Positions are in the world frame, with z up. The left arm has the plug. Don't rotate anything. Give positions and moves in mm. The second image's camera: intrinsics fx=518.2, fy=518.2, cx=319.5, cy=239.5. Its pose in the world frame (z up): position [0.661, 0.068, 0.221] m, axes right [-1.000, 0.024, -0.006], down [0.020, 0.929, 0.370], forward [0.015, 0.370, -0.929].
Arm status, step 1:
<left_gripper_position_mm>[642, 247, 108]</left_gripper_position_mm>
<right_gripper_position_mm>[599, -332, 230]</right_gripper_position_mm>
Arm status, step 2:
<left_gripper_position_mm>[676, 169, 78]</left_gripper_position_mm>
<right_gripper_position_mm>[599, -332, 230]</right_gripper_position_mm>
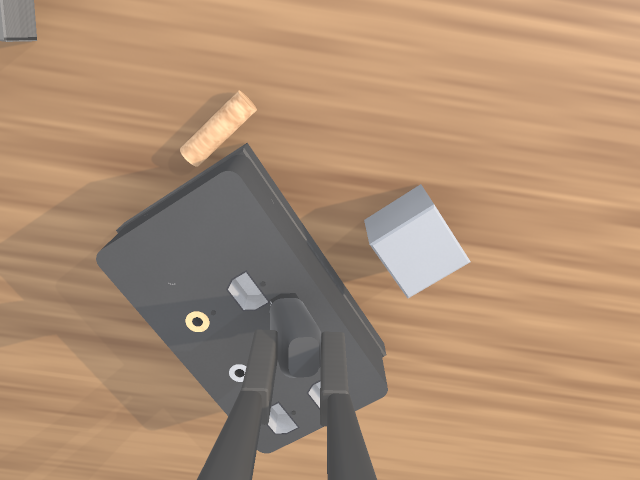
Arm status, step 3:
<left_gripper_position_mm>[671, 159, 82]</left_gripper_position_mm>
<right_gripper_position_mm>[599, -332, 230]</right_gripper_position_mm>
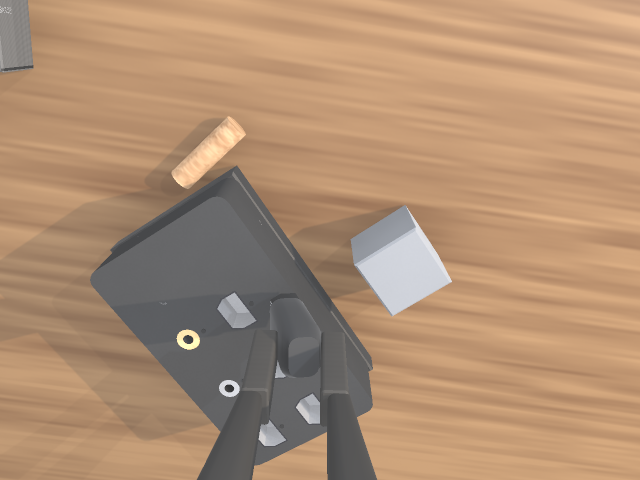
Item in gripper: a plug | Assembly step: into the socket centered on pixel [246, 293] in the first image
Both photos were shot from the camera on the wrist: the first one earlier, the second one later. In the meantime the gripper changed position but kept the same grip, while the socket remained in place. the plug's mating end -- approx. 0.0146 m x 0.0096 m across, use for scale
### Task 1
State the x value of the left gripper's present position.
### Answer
671

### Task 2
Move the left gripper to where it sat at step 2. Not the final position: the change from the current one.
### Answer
[5, 10, -4]
